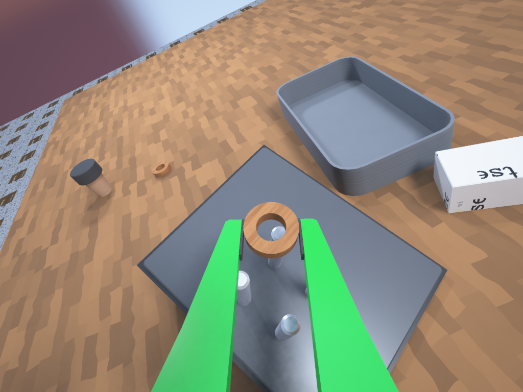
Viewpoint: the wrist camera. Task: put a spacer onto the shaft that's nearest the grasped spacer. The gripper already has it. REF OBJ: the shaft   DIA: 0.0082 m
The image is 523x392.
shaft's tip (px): (280, 233)
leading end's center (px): (271, 232)
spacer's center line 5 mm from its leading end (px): (271, 228)
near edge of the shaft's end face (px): (279, 239)
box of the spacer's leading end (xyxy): [244, 208, 297, 258]
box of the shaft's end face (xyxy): [273, 227, 286, 239]
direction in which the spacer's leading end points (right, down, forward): [0.03, 0.47, 0.88]
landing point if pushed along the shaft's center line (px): (270, 242)
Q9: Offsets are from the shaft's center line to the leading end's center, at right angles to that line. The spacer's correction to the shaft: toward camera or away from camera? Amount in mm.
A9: Away from camera, 5 mm.
